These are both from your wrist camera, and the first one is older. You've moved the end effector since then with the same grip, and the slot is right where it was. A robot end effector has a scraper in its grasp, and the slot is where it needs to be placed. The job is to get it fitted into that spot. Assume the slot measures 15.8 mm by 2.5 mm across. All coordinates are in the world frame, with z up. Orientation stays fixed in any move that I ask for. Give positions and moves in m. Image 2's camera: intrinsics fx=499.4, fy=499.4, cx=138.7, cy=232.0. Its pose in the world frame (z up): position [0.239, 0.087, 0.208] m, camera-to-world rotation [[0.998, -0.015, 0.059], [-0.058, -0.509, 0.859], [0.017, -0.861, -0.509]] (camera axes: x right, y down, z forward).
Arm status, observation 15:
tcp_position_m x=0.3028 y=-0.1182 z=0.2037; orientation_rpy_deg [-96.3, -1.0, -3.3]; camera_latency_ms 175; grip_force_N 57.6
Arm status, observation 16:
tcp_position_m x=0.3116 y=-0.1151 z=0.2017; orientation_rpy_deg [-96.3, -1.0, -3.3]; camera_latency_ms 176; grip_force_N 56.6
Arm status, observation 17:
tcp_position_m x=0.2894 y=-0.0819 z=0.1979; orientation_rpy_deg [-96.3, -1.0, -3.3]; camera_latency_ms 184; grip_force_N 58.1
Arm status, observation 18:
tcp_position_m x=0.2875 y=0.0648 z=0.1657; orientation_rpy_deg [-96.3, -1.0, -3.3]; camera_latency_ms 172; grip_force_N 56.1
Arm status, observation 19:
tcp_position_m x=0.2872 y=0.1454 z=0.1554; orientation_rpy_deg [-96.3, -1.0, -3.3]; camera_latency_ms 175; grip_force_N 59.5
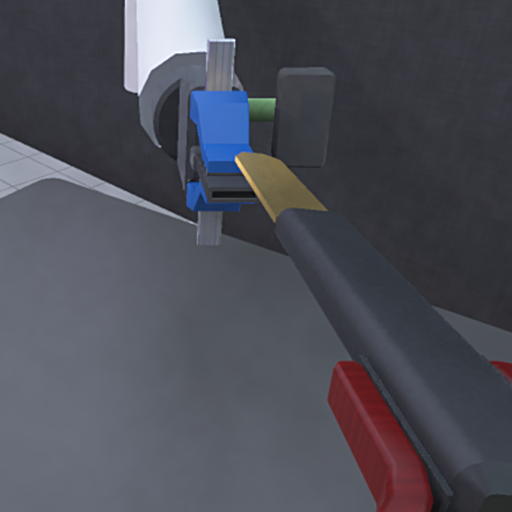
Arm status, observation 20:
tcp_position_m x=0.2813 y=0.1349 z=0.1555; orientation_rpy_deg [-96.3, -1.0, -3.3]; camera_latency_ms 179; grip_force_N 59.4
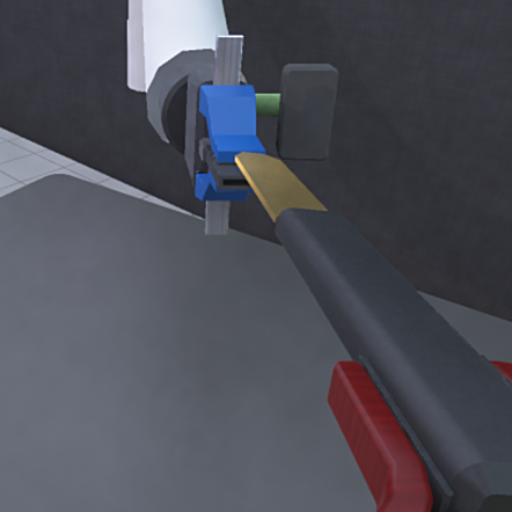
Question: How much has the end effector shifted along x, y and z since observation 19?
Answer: x=-0.0059 y=-0.0105 z=0.0001

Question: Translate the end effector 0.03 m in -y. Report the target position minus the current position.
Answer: x=0.0000 y=-0.0300 z=0.0000

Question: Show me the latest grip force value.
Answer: 59.4 N
